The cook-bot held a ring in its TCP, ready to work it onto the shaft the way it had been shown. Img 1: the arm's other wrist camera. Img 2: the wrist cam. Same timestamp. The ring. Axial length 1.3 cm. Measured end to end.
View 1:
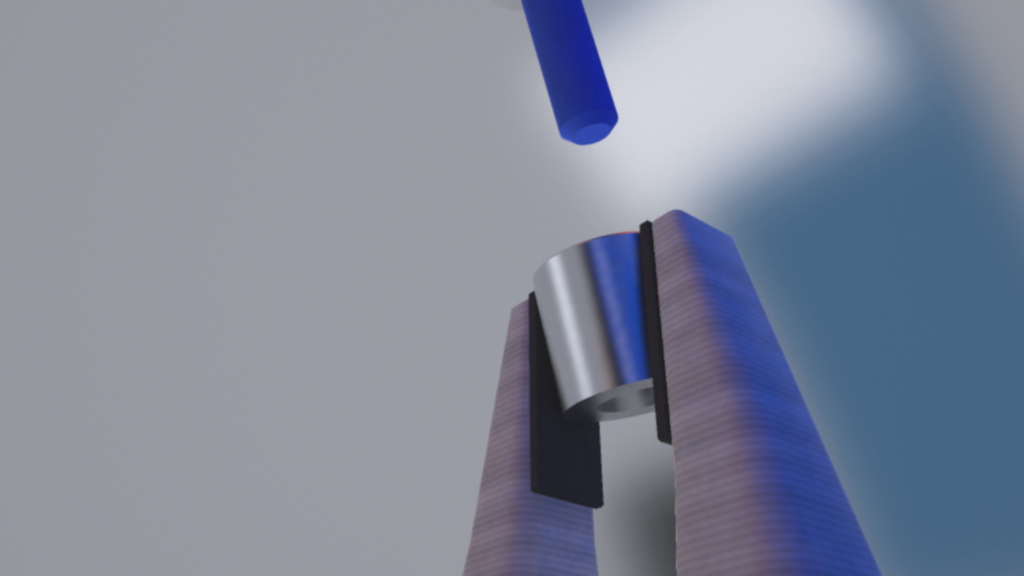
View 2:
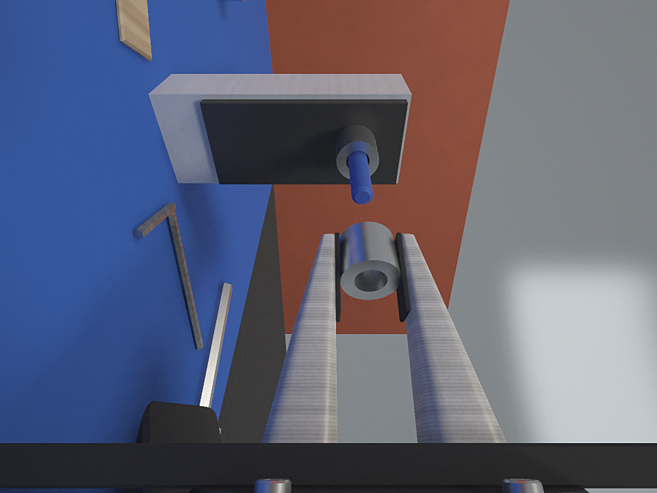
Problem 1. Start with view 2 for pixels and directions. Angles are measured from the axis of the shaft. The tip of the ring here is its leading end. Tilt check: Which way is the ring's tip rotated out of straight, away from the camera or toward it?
The tip is rotated 2° toward the camera.

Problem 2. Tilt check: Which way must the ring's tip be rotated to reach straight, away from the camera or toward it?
The tip must be rotated 2° away from the camera.

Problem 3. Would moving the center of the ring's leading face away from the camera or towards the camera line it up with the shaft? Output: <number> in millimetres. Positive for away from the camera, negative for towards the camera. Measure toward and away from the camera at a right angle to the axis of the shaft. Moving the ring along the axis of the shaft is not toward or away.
-3.7

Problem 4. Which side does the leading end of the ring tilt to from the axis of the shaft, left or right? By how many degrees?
0 deg
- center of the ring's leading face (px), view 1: [604, 263]
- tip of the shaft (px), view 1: [591, 134]
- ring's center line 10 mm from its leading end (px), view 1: [631, 366]
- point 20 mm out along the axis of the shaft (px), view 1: [648, 322]
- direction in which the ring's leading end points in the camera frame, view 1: [-0.20, -0.92, 0.35]
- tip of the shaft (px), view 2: [362, 197]
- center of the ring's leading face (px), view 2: [365, 241]
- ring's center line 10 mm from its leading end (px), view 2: [369, 271]
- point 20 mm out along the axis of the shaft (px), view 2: [368, 245]
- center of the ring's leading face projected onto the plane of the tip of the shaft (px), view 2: [361, 208]
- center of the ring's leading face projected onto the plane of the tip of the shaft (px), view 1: [565, 128]
